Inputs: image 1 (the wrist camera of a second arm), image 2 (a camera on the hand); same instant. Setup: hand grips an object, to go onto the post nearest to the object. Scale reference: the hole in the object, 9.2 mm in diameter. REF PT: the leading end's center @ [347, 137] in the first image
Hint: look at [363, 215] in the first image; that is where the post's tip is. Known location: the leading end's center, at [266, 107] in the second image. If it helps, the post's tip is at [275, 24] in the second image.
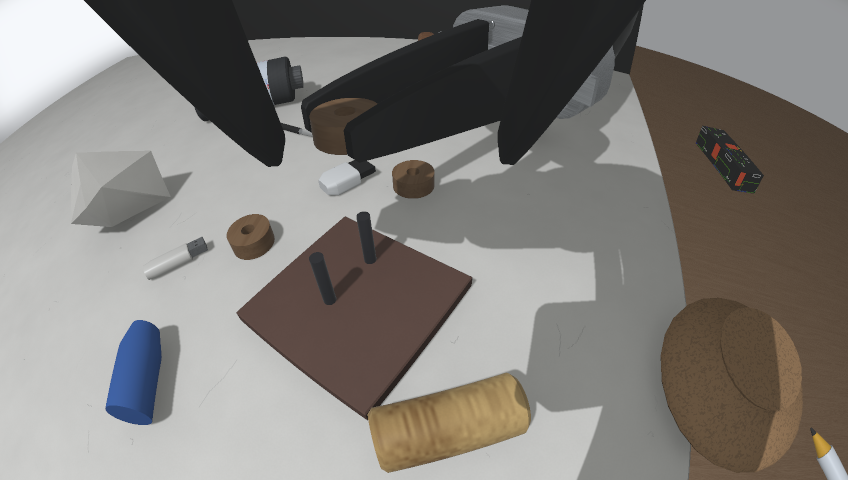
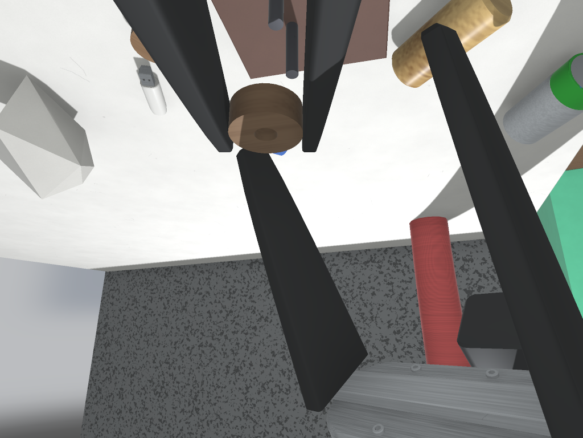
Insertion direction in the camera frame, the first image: [0.03, 0.71, 0.70]
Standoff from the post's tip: 42.3 mm
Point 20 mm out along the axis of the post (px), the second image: [275, 62]
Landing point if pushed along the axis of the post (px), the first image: [359, 212]
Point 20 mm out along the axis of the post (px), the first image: [357, 182]
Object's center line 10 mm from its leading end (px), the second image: [266, 129]
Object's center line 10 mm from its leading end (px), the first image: [345, 116]
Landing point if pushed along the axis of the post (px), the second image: [268, 24]

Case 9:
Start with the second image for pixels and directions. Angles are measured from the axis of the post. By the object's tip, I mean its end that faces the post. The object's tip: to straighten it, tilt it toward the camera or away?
Toward, by 2°.

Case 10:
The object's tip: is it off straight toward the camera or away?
Away, by 2°.
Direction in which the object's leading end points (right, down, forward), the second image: [-0.01, -0.95, 0.32]
